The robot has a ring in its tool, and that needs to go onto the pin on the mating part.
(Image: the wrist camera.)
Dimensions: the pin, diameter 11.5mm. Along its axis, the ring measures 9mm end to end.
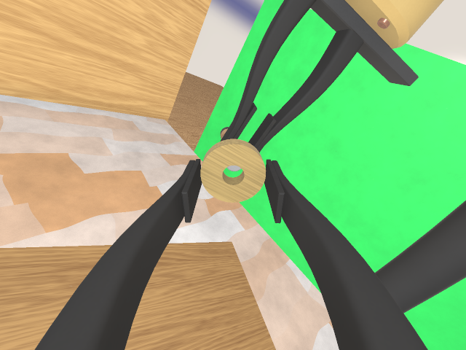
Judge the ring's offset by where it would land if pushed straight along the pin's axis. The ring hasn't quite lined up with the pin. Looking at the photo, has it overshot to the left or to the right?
It has overshot to the left.

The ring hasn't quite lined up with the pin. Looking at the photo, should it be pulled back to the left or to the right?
It should be pulled back to the right.

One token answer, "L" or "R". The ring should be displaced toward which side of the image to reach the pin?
R

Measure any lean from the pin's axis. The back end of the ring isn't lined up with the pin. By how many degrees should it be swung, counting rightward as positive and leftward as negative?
+4°

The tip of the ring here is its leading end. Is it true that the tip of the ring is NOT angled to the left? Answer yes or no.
yes

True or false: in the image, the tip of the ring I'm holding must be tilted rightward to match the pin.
False

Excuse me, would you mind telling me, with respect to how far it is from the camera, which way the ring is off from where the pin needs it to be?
Too near the camera

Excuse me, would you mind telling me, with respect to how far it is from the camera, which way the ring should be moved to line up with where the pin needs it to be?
Farther from the camera
